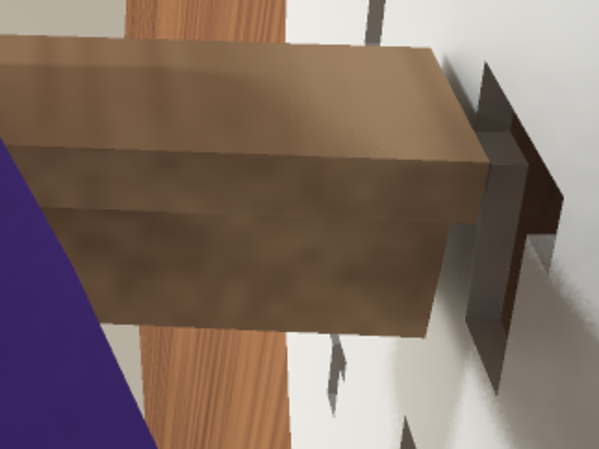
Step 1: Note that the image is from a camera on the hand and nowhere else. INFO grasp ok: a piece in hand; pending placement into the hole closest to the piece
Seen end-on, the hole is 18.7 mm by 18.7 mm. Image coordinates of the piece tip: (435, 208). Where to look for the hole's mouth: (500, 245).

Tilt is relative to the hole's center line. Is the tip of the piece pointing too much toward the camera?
No
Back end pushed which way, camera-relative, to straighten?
Away from the camera.
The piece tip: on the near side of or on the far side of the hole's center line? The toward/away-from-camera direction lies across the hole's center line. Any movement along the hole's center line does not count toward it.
far side
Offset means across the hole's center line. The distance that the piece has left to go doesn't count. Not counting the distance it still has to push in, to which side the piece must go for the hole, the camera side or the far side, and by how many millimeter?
To the camera side, 10.6 mm.
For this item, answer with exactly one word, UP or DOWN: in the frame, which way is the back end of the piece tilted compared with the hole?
UP
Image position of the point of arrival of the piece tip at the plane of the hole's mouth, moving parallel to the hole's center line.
(457, 208)
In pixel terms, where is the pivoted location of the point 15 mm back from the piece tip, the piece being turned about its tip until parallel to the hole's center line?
(228, 209)
